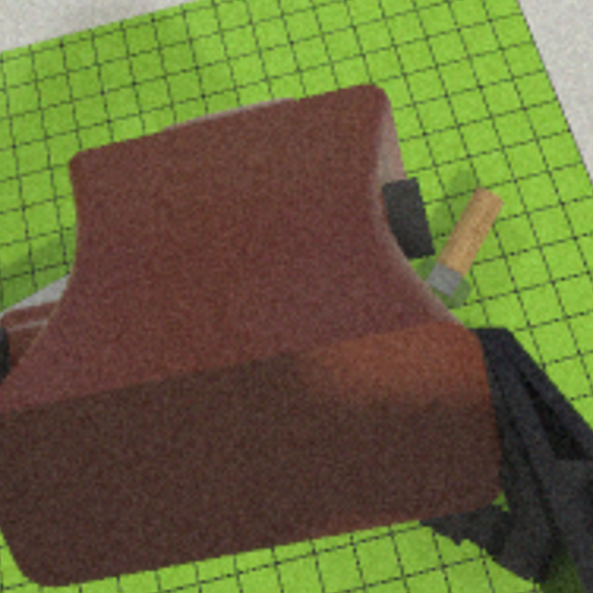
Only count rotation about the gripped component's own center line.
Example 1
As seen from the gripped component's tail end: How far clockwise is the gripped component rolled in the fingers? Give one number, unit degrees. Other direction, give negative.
-15
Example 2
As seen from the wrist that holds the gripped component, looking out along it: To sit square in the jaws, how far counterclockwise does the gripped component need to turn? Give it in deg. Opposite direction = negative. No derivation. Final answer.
-15
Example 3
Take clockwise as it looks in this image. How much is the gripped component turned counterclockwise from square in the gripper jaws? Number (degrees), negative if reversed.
15
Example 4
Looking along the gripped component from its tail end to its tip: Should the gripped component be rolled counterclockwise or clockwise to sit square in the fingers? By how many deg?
clockwise, 15°
